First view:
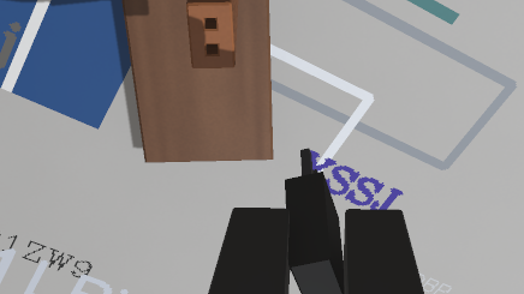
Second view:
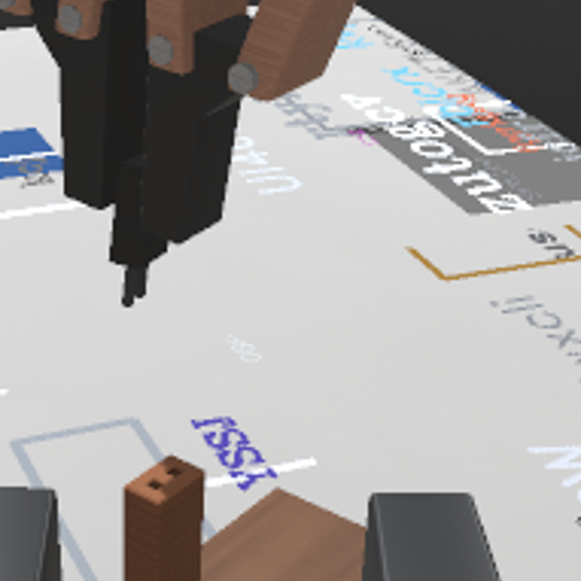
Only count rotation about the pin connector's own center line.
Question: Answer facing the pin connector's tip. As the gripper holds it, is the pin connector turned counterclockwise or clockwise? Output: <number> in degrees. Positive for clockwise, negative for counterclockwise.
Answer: 14
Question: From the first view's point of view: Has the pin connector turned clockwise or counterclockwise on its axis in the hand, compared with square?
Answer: counterclockwise
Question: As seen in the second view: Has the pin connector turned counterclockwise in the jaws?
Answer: yes
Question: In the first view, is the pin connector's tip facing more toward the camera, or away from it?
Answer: away
